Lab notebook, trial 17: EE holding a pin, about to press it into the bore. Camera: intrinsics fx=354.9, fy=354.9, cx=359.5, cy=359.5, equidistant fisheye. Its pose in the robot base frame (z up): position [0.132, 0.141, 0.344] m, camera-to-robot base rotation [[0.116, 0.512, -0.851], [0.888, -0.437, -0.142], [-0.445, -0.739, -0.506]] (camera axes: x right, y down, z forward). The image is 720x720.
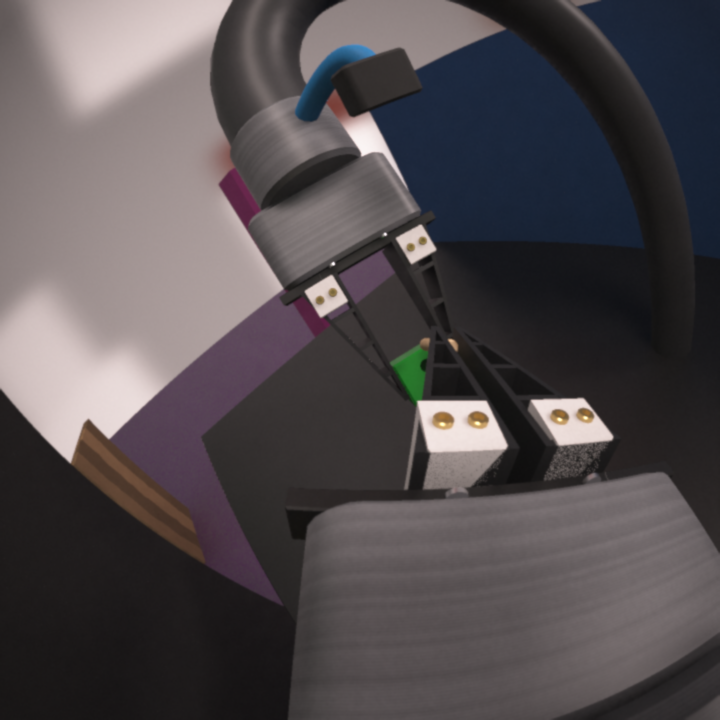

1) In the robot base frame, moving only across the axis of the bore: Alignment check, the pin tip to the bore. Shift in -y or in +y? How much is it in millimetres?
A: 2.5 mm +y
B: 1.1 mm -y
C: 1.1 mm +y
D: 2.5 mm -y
D
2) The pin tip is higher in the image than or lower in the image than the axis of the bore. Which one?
Higher
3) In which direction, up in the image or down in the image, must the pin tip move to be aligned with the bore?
Down
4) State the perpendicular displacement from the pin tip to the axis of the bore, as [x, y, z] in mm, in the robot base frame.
[5.9, -2.5, -11.0]
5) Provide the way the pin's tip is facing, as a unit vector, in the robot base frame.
[-0.89, -0.12, -0.45]
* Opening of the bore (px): (426, 365)
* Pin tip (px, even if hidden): (425, 344)
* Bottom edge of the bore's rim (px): (426, 372)
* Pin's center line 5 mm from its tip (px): (427, 344)
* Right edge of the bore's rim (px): (433, 365)
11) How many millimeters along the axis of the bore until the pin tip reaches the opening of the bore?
Unclear from nearly end-on: about 0 to 14 mm. A side view would help.
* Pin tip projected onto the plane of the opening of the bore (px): (421, 344)
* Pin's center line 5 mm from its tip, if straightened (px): (427, 344)
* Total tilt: 2 deg
